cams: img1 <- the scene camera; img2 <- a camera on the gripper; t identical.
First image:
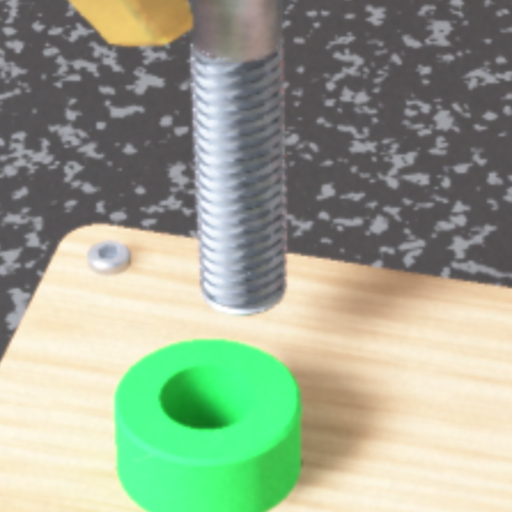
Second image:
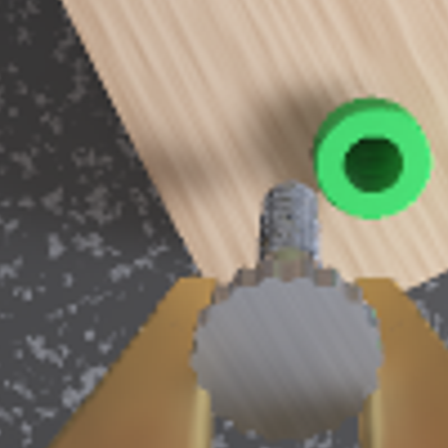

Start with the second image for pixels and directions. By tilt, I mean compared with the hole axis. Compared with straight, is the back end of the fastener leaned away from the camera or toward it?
Away from the camera

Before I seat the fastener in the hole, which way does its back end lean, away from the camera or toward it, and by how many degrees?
Away from the camera, by 2 degrees.

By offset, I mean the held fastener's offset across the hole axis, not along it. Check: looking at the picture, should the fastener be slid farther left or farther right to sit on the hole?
Farther right

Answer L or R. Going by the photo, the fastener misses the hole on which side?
L

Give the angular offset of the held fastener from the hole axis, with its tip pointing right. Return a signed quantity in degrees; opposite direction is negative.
+2

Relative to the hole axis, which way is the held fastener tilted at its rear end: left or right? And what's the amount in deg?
2° left

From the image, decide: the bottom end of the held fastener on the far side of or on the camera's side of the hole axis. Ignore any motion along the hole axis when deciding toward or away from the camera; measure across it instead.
Far side

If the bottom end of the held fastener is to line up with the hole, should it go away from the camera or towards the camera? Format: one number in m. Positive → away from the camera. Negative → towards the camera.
-0.0034
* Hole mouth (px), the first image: (207, 397)
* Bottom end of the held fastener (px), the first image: (243, 291)
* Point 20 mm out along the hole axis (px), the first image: (202, 214)
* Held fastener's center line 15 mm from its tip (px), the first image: (239, 152)
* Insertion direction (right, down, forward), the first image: [0.01, 0.77, 0.63]
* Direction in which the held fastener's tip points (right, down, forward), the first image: [0.02, 0.80, 0.60]
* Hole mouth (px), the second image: (373, 164)
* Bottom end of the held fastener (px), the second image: (290, 207)
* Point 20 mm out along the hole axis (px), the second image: (387, 204)
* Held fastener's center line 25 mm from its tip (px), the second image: (288, 272)
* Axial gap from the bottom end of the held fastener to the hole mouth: 0.0015 m
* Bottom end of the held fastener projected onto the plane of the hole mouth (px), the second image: (289, 204)
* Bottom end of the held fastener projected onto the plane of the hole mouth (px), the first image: (243, 304)

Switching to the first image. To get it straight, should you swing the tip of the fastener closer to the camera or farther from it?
farther
